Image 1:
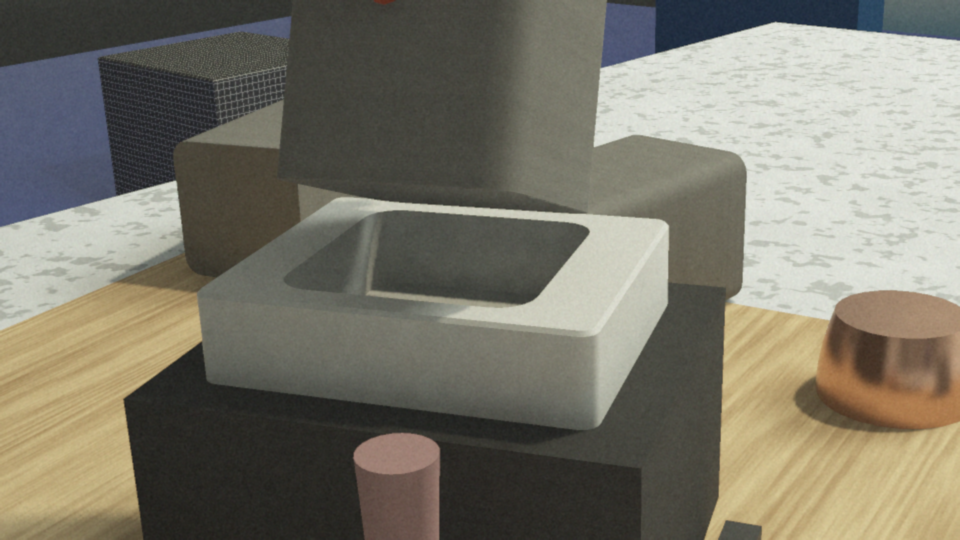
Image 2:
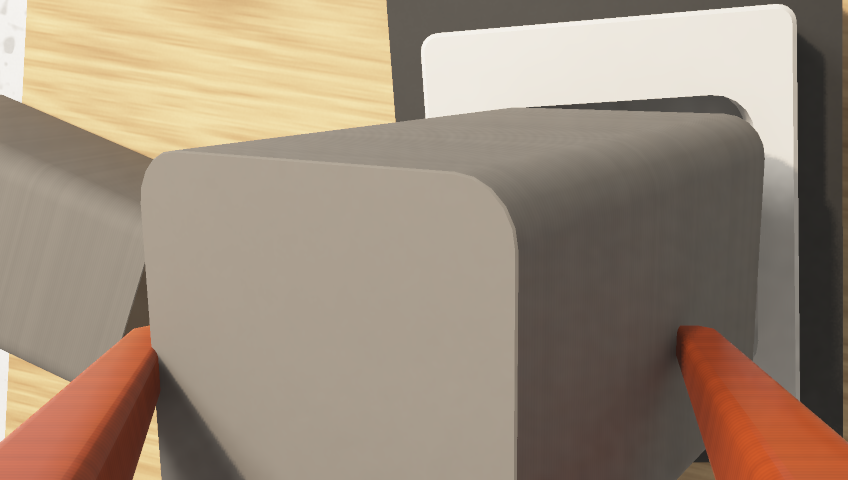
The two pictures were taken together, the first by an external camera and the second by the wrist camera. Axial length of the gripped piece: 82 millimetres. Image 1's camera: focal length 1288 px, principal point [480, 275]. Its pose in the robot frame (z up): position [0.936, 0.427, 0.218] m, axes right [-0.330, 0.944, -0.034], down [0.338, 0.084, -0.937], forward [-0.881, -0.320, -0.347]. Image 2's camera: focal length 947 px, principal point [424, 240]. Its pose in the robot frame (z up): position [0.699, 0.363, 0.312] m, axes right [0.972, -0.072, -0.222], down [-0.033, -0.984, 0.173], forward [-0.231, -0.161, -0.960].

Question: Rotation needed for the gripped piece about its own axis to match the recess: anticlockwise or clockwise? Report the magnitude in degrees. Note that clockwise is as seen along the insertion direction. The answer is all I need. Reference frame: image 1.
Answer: Anticlockwise, 4.1 degrees
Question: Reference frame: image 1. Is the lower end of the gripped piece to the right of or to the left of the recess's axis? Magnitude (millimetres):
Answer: Left, 0.4 mm
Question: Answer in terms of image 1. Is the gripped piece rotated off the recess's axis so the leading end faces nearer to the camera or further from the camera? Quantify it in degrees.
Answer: Nearer, 20.5 degrees
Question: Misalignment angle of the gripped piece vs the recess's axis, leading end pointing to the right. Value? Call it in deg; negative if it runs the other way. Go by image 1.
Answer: -7.8
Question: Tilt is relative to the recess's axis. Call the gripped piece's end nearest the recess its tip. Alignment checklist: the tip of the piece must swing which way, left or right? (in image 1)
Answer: right
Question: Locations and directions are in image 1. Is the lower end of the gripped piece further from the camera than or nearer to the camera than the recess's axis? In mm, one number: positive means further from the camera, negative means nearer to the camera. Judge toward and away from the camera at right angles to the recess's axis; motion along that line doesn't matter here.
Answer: -0.3
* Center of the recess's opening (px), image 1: [443, 253]
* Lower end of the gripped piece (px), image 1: [438, 197]
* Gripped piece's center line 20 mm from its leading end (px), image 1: [446, 103]
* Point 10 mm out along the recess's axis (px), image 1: [440, 209]
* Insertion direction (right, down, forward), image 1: [0.03, 0.94, 0.35]
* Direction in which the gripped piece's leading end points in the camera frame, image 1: [-0.09, 1.00, -0.01]
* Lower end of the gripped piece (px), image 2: [608, 257]
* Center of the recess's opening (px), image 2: [608, 243]
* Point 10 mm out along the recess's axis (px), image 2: [606, 253]
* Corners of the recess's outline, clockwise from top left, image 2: [461, 111], [754, 92], [758, 379], [478, 379]
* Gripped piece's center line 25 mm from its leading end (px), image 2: [544, 287]
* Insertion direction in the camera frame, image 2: [0.22, -0.17, 0.96]
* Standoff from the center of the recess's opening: 12.8 mm
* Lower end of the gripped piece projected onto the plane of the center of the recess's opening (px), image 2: [610, 245]
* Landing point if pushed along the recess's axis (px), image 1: [440, 254]
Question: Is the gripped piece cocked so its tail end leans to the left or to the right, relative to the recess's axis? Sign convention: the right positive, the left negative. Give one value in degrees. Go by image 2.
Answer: -21.8
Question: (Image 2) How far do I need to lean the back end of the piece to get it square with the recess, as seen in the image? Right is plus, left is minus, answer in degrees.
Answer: 21.8°
